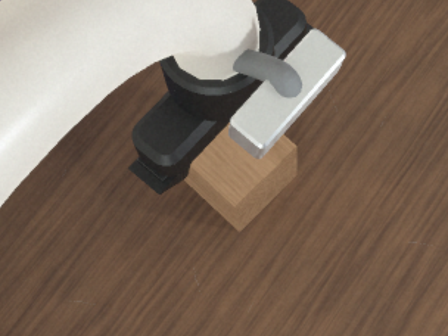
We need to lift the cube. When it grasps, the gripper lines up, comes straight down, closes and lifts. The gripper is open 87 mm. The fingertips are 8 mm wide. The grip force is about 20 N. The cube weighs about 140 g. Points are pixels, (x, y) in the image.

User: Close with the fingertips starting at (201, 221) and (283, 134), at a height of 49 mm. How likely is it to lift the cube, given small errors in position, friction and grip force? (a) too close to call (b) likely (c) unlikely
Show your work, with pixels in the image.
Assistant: Way in: clear.
The fingers overlap it by 13 mm from their tips.
Width at the pads: 62 mm
Once gripped, the pads press on it about 5° from head-on.
Weight: about 140 g
Center of mass: (237, 162), 16 mm horizontally from the middle of where it's gripped
The pads can hold that.
Answer: b
